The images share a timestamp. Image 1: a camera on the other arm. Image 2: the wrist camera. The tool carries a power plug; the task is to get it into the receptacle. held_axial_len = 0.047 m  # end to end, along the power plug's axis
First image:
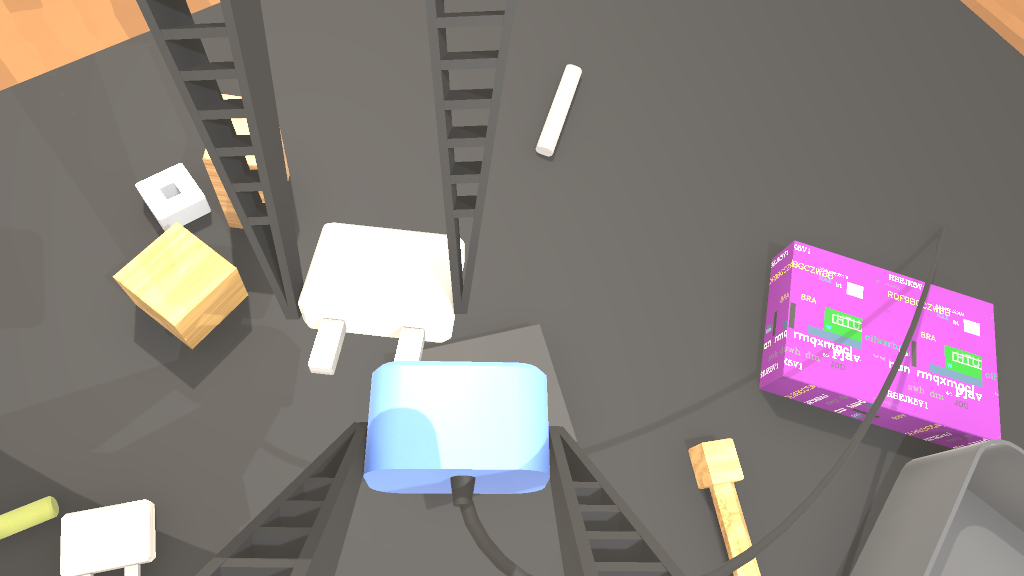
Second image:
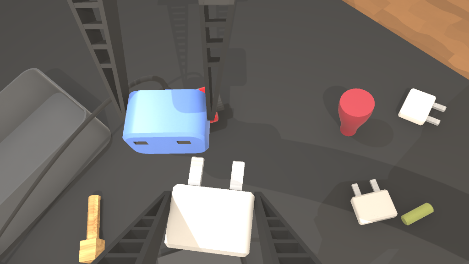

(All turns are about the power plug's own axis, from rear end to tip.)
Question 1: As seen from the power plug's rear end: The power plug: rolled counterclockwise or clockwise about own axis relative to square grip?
Counterclockwise

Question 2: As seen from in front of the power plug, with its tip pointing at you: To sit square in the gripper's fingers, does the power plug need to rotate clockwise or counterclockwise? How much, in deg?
Counterclockwise, 5 degrees
